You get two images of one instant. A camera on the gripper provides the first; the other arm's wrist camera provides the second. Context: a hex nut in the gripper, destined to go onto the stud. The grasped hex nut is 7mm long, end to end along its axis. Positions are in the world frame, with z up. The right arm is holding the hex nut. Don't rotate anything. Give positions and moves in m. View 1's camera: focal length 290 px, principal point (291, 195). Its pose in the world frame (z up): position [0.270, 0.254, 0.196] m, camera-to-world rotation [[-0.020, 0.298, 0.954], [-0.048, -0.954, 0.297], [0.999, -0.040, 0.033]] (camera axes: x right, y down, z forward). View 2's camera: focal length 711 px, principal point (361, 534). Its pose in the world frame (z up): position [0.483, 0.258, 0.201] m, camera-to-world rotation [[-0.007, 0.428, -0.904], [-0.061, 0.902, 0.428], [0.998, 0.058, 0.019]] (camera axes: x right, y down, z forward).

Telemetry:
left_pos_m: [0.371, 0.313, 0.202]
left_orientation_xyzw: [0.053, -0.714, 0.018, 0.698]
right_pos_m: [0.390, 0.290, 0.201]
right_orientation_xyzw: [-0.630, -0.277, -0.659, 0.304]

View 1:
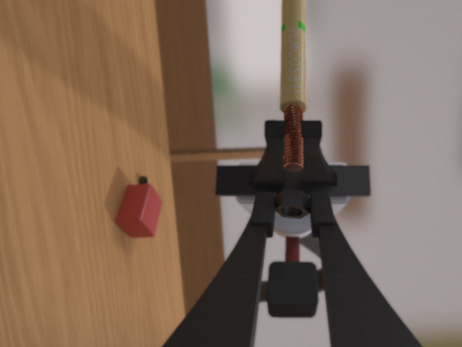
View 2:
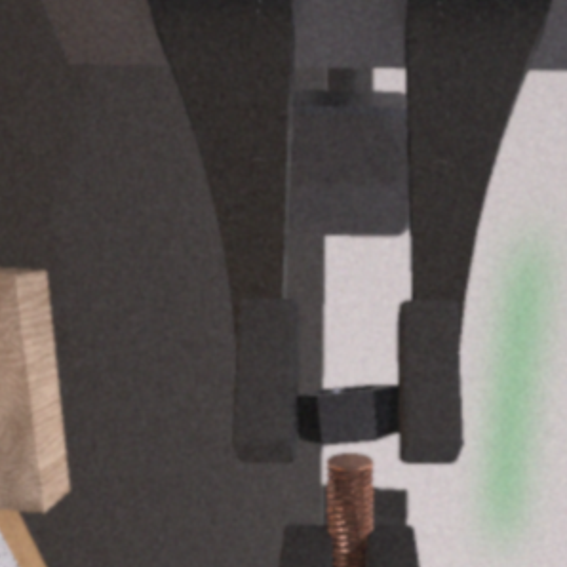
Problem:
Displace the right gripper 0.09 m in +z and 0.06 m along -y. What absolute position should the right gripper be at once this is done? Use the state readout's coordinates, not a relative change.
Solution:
[0.390, 0.230, 0.291]

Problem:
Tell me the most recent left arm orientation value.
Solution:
[0.053, -0.714, 0.018, 0.698]
